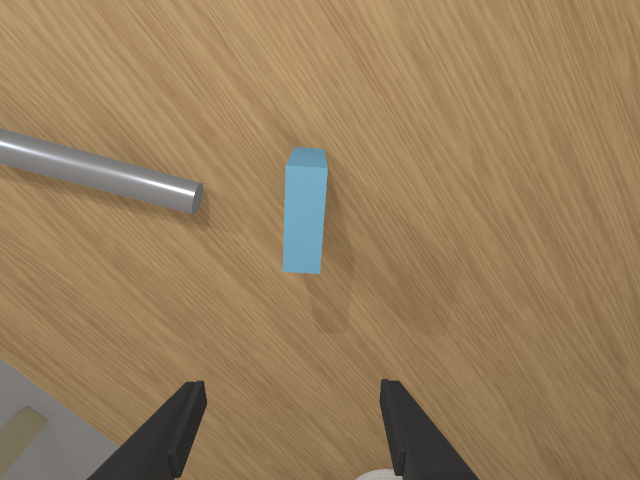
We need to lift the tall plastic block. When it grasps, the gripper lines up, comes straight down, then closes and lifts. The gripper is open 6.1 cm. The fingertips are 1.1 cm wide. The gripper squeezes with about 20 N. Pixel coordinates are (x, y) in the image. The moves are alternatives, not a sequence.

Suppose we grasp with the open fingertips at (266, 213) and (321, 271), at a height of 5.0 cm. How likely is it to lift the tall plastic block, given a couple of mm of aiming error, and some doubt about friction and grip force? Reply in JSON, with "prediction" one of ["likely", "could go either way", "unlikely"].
{"prediction": "could go either way"}

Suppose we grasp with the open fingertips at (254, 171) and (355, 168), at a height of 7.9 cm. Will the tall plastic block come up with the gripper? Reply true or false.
true

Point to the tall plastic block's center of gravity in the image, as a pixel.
(305, 203)

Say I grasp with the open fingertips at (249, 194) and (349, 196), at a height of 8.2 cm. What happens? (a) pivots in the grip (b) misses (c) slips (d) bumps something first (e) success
e

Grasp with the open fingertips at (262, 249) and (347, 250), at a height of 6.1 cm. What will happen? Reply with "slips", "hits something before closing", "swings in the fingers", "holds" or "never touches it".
holds

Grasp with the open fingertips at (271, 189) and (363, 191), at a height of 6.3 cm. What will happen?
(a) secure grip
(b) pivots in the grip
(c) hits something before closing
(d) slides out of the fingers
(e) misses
a

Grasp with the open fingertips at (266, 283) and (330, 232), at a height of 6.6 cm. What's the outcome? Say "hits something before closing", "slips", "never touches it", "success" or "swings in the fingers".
slips

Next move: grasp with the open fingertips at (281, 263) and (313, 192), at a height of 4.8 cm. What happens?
A finger hits the tall plastic block on the way in.

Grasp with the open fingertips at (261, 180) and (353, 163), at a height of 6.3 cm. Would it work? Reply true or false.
true

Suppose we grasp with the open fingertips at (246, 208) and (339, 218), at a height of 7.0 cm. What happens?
It's held firmly, and lifts cleanly.
